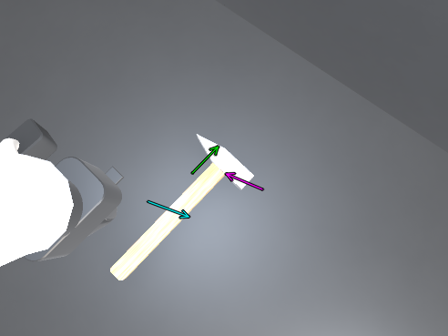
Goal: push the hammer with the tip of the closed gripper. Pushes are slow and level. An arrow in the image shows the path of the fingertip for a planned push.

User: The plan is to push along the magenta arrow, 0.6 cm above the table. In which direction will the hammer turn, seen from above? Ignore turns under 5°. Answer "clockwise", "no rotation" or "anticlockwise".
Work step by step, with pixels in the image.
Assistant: The push goes from [262, 189] to [226, 174].
In the image, it goes mostly left.
The center of mass is at [220, 170].
The push's line passes through the center of mass.
Pushing left, through the center of mass, slides it with almost no turn.
Answer: no rotation
